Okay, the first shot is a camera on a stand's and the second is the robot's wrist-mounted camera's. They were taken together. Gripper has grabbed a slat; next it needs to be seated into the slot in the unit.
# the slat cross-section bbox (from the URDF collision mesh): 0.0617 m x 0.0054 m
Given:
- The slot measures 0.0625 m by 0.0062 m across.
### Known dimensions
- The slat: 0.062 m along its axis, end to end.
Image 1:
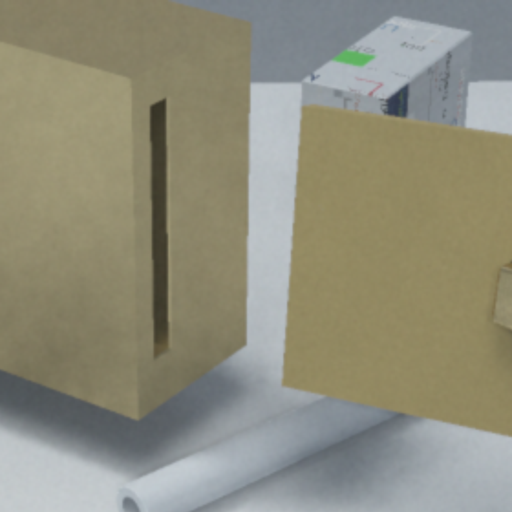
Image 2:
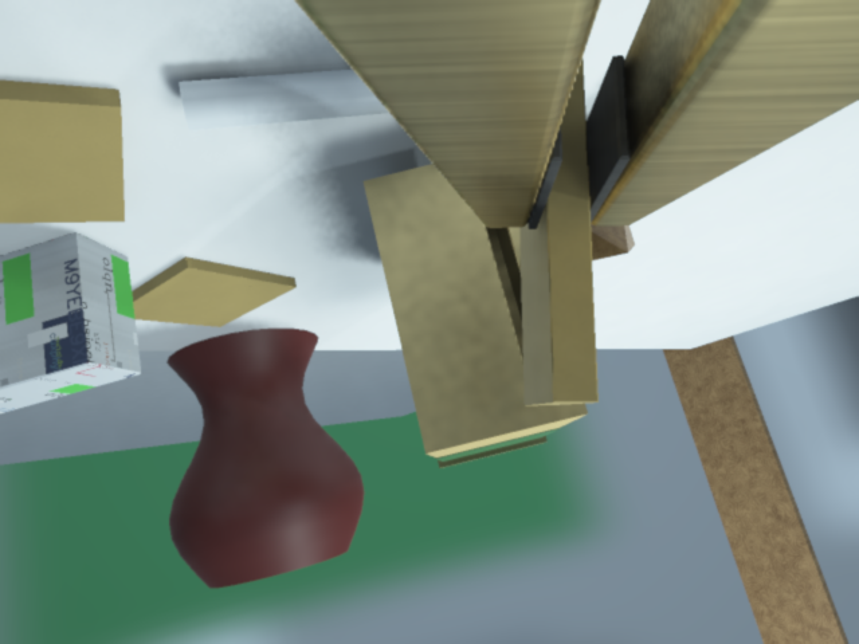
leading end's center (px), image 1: (296, 247)
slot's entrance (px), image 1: (161, 232)
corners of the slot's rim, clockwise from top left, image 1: (151, 106), (167, 98), (170, 348), (154, 358)
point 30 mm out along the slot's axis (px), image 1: (271, 268)
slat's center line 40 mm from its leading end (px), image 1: (462, 278)
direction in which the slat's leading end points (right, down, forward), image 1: [-0.89, -0.22, 0.40]
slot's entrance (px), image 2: (514, 288)
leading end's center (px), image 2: (532, 269)
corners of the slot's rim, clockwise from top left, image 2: (476, 194), (496, 189), (555, 390), (533, 395)
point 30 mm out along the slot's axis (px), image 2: (523, 251)
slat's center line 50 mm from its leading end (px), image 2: (556, 190)
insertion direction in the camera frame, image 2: [0.07, 0.24, 0.97]
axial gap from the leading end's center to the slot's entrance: 36 mm
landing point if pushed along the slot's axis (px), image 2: (519, 310)
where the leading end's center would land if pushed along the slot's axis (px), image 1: (161, 205)

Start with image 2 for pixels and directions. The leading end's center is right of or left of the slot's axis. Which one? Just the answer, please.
right

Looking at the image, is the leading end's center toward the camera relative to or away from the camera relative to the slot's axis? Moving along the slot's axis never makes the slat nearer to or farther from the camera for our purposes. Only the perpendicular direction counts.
toward

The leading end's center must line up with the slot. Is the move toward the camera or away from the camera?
away

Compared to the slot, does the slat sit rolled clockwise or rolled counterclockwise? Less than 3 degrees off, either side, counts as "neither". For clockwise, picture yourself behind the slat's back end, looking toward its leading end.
clockwise

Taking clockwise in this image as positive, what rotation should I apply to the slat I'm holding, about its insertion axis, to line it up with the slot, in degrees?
-14°

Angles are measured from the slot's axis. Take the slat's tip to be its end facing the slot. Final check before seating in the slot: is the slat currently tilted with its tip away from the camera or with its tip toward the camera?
It is tilted with its tip 6° away from the camera.

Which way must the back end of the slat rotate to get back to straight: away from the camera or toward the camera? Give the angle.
Away from the camera, 6°

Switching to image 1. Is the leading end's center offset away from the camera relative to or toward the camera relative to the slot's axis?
toward
